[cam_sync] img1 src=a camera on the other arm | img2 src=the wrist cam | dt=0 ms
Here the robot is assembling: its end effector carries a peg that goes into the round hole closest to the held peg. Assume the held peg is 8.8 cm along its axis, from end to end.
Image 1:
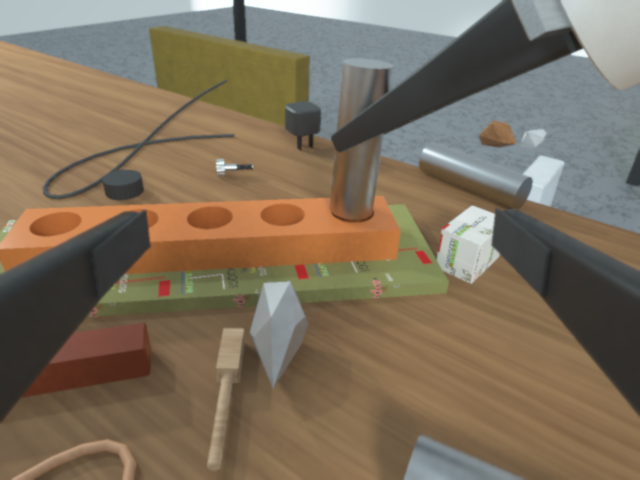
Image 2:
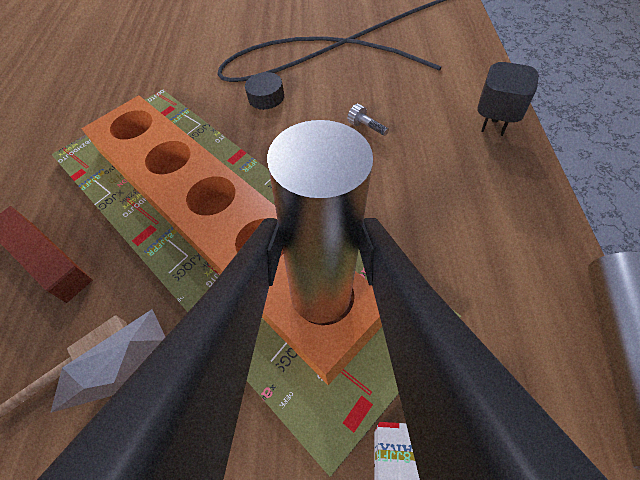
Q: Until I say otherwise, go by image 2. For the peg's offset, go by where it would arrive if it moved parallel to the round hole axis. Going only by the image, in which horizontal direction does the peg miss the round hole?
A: Leftward
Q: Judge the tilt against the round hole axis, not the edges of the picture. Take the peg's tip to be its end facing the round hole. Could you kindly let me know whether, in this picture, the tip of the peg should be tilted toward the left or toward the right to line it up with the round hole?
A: The tip should be tilted toward the right.
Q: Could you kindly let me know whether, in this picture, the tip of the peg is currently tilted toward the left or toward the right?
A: The tip is tilted toward the left.
